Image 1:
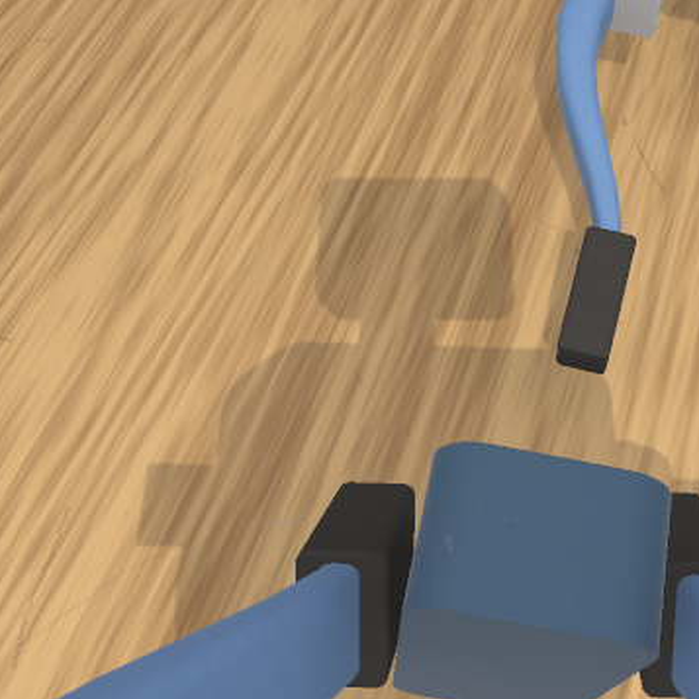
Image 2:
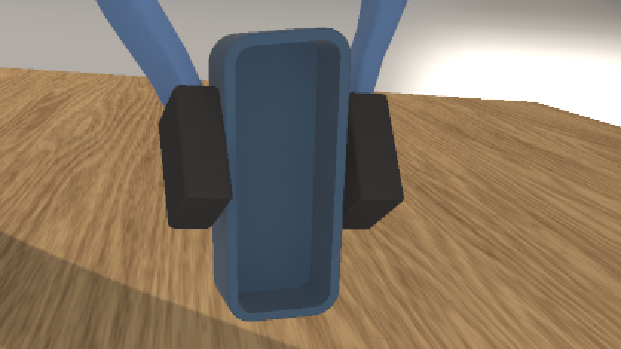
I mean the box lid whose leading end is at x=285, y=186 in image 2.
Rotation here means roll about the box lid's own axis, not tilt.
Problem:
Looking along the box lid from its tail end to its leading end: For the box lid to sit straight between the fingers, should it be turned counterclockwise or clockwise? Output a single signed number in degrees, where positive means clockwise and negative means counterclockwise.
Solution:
-7
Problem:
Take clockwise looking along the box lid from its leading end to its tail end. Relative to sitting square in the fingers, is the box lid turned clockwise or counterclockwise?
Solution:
Counterclockwise
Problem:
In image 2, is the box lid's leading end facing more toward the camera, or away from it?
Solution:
Toward
